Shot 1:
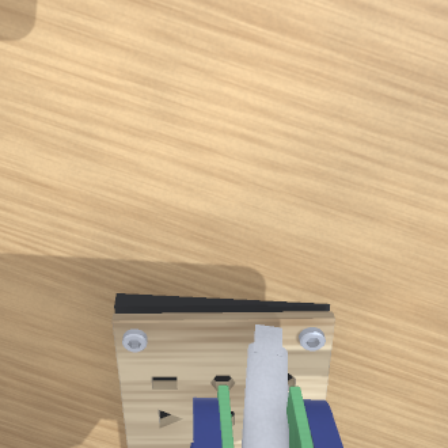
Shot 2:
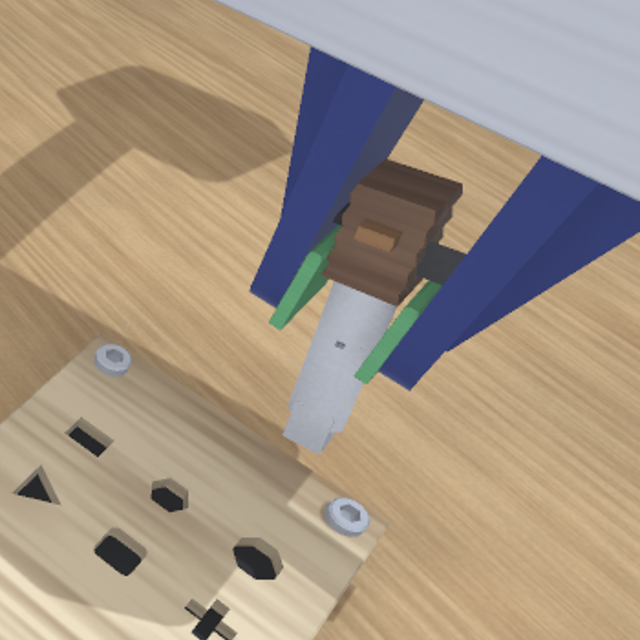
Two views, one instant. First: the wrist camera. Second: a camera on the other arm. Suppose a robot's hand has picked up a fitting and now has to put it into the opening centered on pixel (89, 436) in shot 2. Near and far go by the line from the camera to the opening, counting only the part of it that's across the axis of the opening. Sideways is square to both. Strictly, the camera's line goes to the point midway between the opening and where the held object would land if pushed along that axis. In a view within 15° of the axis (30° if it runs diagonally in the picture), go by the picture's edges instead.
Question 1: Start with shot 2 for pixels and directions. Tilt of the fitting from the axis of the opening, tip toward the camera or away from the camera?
toward

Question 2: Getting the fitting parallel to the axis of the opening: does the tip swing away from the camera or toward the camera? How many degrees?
away, 2°

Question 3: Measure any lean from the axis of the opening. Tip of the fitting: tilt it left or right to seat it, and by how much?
Left by 10°

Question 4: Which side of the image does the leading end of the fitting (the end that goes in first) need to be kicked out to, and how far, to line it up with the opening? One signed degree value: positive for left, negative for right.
10°

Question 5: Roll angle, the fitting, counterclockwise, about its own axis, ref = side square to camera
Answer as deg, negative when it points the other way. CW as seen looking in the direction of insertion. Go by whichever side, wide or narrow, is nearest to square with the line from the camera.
-12

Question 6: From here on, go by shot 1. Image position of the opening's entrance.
(164, 383)

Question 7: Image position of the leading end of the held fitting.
(268, 332)

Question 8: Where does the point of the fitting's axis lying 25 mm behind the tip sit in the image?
(265, 434)

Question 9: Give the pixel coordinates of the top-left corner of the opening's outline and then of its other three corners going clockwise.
(151, 376), (176, 376), (177, 389), (152, 389)

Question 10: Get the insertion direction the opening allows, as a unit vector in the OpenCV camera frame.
[0.03, -0.40, 0.92]

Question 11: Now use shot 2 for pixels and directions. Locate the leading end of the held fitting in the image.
(306, 438)

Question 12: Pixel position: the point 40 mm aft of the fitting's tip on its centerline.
(390, 231)

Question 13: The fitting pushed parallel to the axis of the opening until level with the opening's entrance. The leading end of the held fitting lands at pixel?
(295, 453)

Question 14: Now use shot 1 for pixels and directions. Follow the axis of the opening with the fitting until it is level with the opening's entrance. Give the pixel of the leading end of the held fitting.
(265, 318)
